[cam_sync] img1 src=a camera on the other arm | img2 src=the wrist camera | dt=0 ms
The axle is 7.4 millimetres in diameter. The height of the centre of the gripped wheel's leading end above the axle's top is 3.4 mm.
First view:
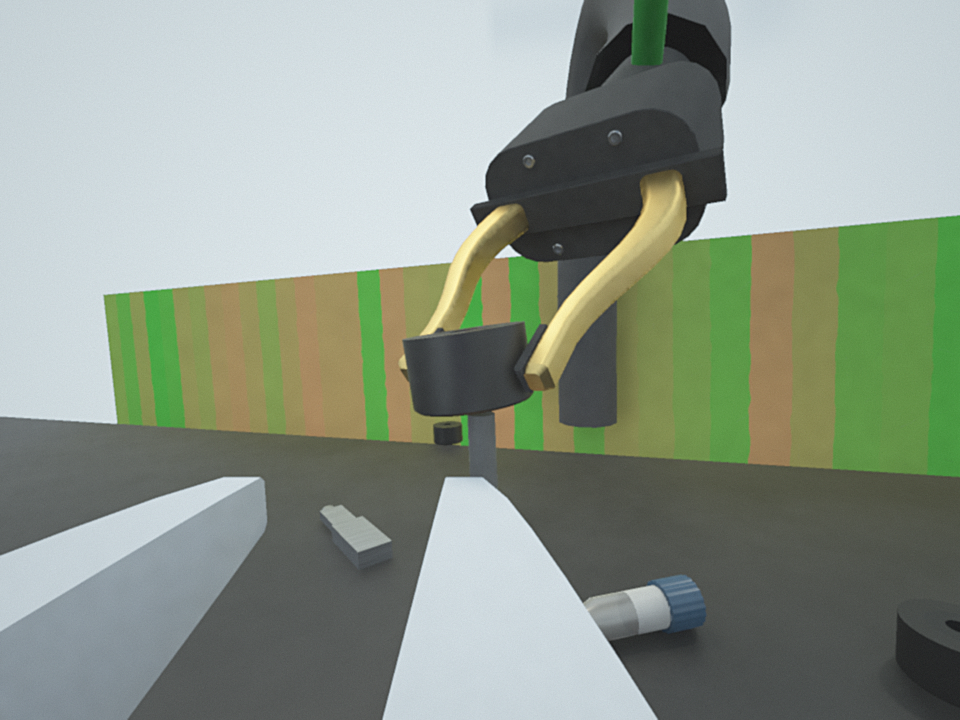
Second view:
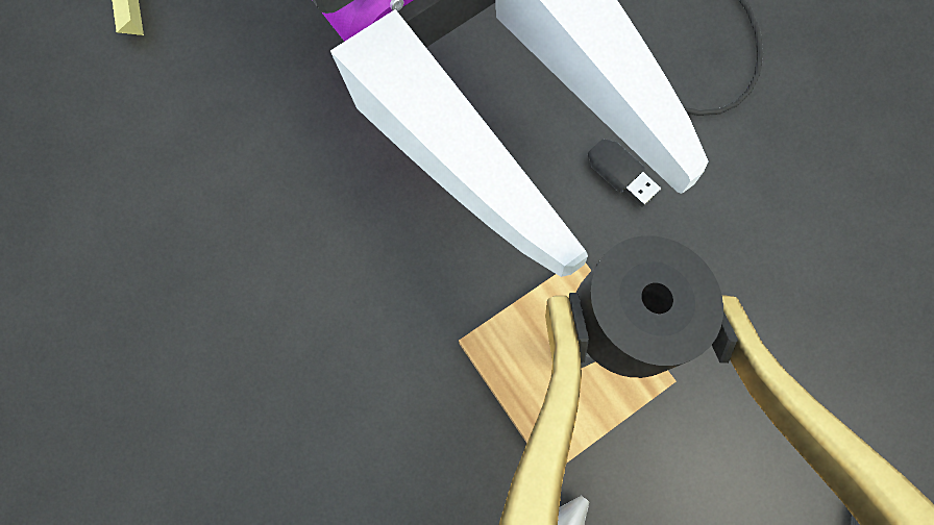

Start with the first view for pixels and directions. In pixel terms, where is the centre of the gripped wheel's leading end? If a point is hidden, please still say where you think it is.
(474,401)
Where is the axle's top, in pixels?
(481,413)
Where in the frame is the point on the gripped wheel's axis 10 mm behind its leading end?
(468,364)
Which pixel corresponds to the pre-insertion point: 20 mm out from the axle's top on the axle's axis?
(477,338)
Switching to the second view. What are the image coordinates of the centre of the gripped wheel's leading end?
(630,318)
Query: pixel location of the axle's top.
(623,325)
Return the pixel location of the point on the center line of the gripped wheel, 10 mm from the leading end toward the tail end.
(643,308)
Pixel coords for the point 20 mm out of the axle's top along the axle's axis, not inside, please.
(645,312)
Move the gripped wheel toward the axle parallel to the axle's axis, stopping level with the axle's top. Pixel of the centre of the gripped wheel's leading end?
(626,320)
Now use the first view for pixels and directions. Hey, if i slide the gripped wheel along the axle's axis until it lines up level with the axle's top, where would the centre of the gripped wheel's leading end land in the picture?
(474,414)
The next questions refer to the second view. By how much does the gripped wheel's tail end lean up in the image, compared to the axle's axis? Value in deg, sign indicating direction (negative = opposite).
5
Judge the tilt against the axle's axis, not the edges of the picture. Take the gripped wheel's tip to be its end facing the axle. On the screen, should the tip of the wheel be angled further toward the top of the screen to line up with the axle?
Yes
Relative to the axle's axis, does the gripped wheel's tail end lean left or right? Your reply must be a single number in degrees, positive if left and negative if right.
-4
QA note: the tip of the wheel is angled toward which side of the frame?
Left
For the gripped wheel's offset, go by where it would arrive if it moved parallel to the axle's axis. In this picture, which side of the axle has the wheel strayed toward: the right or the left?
It has strayed toward the right.
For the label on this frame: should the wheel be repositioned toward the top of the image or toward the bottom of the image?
Bottom
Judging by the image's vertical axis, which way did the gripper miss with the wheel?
Up
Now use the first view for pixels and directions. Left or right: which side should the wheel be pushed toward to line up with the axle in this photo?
right
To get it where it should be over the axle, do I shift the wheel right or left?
right
